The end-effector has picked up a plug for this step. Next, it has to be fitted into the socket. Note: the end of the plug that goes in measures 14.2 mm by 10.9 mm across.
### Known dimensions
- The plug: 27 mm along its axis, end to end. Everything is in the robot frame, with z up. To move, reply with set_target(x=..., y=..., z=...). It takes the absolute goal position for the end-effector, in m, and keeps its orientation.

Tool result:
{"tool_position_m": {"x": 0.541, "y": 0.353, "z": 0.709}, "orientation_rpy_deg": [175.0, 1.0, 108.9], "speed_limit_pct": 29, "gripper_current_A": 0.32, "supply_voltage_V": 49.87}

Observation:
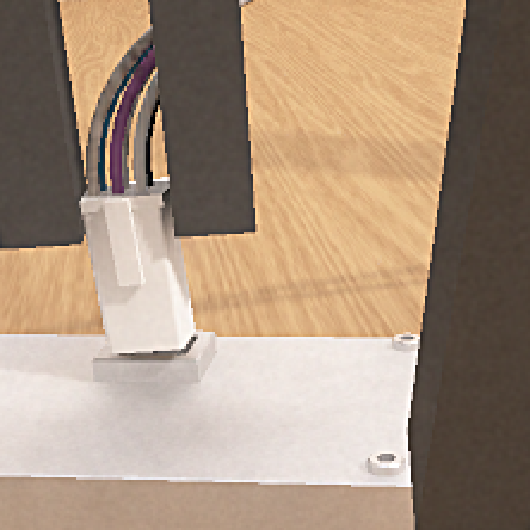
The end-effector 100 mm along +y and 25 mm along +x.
set_target(x=0.566, y=0.453, z=0.709)

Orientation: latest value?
[175.0, 1.0, 108.9]
